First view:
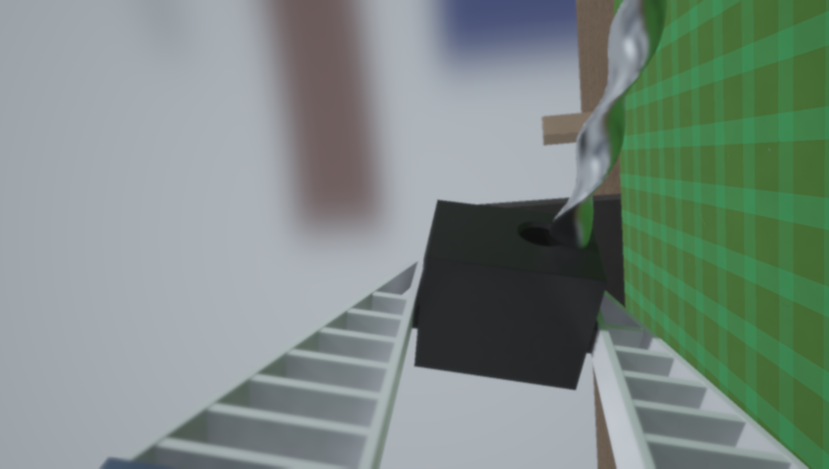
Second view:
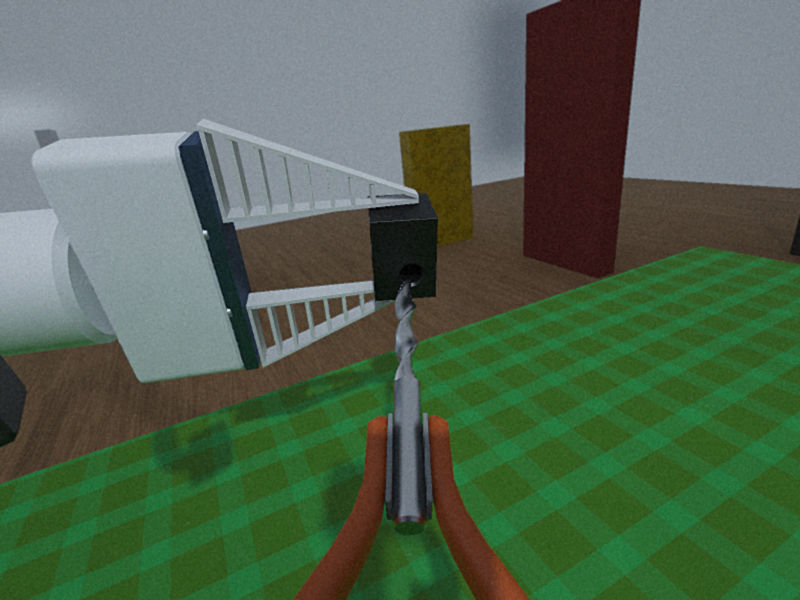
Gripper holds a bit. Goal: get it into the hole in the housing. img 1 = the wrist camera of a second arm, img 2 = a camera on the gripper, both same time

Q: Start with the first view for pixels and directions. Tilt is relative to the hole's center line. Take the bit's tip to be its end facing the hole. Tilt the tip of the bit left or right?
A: Right

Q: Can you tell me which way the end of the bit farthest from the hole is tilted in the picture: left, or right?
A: Right

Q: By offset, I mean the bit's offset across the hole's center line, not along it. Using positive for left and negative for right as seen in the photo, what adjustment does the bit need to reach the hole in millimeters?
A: +5 mm

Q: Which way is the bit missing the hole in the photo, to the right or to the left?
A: It's missing it to the right.

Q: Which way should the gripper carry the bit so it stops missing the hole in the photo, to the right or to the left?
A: It should carry it to the left.

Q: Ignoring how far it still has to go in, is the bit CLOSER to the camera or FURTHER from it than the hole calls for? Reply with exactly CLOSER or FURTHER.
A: CLOSER

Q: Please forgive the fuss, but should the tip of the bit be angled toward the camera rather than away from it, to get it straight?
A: Yes
